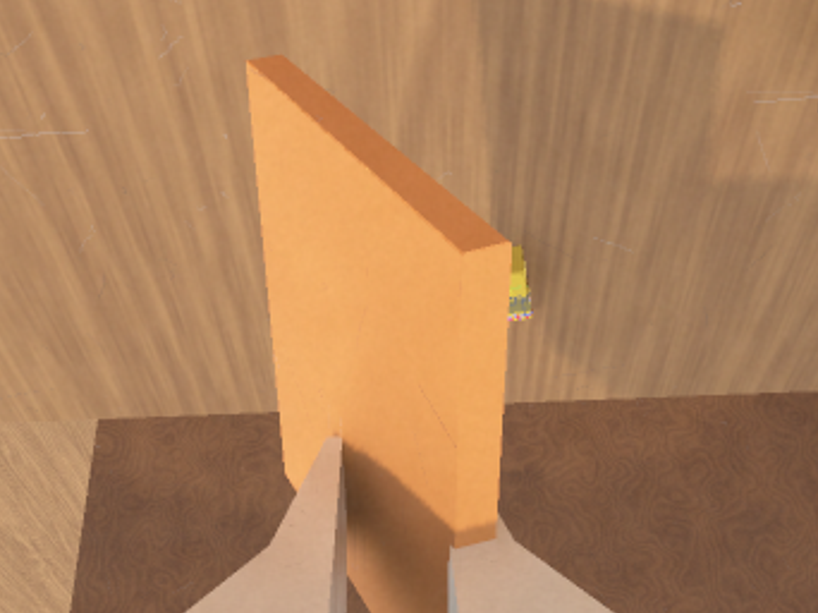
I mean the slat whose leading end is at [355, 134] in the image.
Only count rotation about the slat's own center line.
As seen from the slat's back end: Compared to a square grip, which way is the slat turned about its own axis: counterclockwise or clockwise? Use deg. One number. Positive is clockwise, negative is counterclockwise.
24

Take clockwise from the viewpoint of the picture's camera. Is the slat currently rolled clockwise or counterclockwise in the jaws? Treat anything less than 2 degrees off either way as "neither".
Counterclockwise

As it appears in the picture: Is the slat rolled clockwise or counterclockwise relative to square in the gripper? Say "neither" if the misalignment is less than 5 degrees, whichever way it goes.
Counterclockwise
